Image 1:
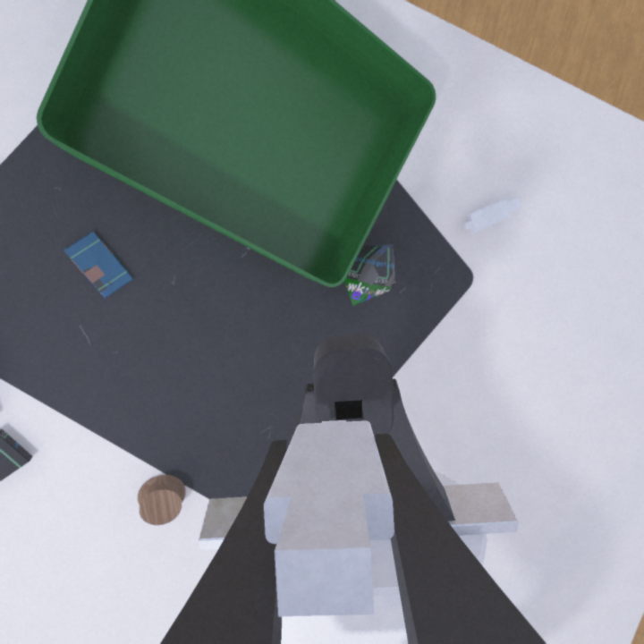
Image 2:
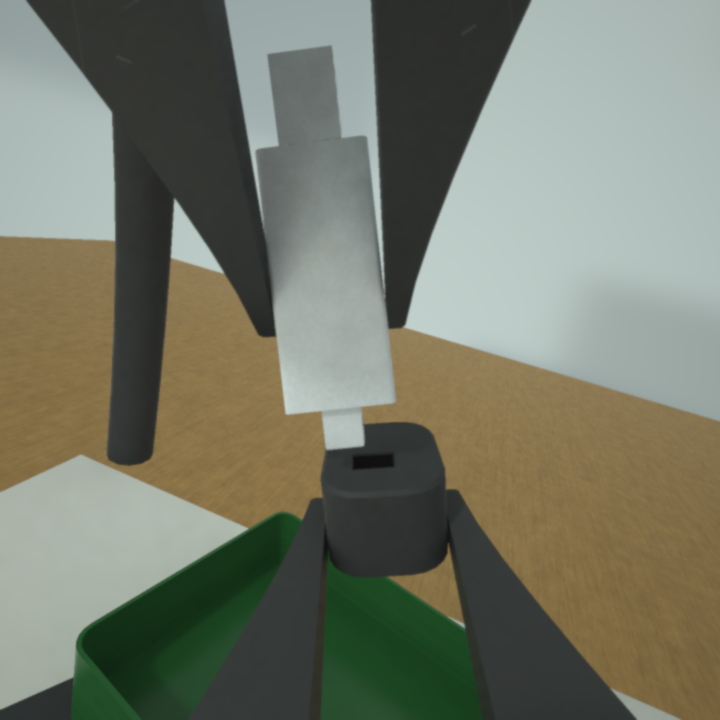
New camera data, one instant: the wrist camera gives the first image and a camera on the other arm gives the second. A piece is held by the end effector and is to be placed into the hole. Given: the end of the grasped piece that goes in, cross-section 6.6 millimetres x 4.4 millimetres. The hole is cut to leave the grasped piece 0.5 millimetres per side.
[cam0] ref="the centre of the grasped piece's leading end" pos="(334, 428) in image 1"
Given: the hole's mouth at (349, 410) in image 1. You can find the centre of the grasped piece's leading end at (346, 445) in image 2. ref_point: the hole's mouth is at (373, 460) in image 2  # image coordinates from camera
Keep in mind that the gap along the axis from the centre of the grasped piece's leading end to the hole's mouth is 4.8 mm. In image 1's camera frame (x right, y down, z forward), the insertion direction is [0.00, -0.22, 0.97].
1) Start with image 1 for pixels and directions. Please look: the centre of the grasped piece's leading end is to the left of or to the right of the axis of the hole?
Left

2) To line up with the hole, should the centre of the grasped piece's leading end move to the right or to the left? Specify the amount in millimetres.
4.6 mm right
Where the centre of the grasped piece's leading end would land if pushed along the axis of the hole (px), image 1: (333, 420)
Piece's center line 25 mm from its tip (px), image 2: (329, 302)

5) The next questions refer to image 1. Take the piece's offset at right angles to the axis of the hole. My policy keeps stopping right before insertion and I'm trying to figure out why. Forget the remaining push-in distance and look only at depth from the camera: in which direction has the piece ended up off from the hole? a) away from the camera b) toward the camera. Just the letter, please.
a

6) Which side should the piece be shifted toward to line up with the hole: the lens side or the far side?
the lens side
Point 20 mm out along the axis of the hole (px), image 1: (354, 447)
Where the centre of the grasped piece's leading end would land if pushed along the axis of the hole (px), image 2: (348, 469)

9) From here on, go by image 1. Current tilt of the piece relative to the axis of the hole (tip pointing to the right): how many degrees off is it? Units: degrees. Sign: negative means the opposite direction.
+1
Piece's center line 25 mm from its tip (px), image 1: (332, 459)
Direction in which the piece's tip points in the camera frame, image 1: [0.05, 0.00, 1.00]

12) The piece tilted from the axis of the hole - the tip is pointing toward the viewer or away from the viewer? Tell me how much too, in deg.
13° away
